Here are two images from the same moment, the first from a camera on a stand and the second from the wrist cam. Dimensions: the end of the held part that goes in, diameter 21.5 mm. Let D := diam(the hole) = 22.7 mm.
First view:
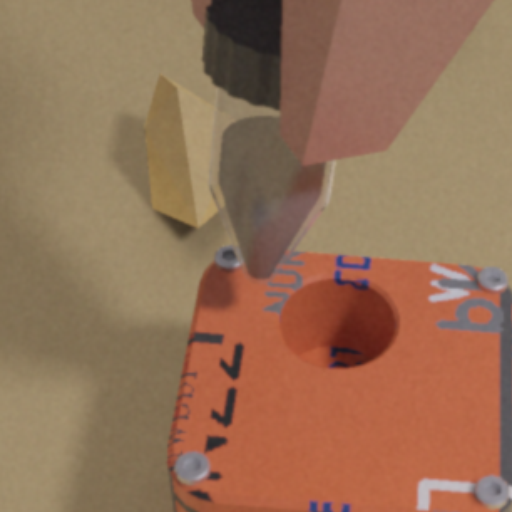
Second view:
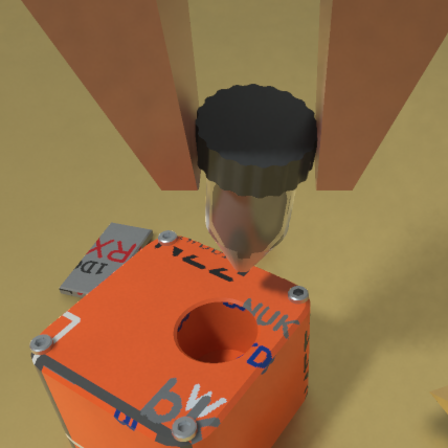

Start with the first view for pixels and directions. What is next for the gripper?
Swing the held part's upper end 6 degrees left and 12 degrees towards the camera, pivoting on its tip. Shift the held part 15.0 mm right. Then guide it straight in.
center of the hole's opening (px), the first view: (337, 319)
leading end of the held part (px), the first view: (259, 275)
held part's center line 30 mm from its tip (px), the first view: (276, 135)
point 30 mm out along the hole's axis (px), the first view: (342, 210)
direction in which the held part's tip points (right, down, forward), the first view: [-0.16, 0.76, 0.64]
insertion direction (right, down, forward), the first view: [-0.06, 0.61, 0.79]
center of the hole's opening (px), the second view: (217, 328)
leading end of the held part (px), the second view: (242, 264)
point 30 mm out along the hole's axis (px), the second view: (206, 247)
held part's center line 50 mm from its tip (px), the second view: (257, 127)
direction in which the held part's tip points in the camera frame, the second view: [-0.12, 0.60, 0.79]
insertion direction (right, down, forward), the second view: [0.01, 0.74, 0.67]
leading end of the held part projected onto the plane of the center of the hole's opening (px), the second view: (244, 295)
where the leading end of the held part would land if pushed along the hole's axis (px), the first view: (260, 317)
